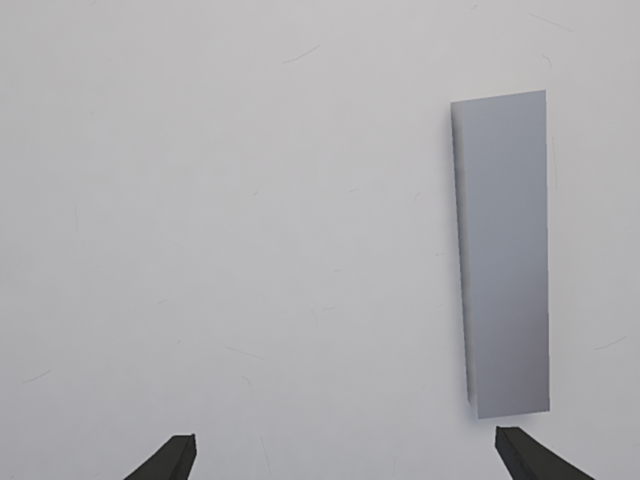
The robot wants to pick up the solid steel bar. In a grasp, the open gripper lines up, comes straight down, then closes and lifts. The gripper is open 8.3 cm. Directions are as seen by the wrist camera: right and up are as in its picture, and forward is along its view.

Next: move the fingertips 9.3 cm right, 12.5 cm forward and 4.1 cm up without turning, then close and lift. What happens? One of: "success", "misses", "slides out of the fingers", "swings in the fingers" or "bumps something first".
success

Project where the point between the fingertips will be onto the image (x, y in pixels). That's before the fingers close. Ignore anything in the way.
(503, 266)

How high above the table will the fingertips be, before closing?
1.7 cm

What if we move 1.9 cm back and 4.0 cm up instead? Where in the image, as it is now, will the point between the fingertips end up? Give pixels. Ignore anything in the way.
(349, 303)

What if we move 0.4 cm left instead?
(329, 439)
